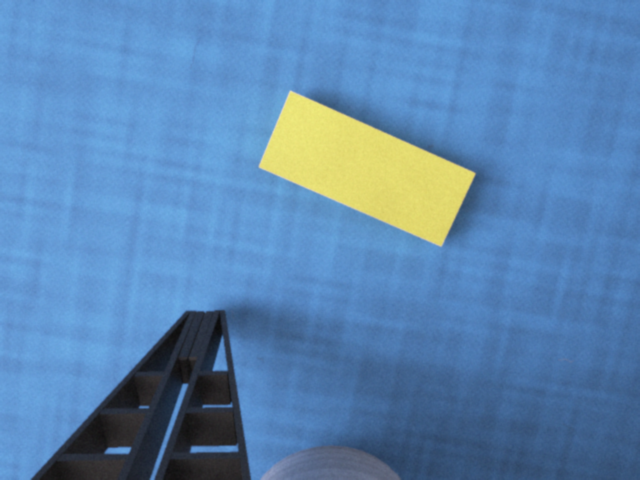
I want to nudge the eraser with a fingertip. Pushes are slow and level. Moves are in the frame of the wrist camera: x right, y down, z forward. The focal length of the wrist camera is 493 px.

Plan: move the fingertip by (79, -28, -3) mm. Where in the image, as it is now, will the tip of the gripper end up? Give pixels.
(489, 225)

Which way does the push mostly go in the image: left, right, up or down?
right

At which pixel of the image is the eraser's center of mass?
(365, 170)

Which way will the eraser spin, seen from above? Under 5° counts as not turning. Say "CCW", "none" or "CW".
CCW

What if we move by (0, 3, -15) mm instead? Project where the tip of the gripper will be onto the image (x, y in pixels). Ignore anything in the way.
(193, 342)

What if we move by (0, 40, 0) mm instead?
(207, 462)
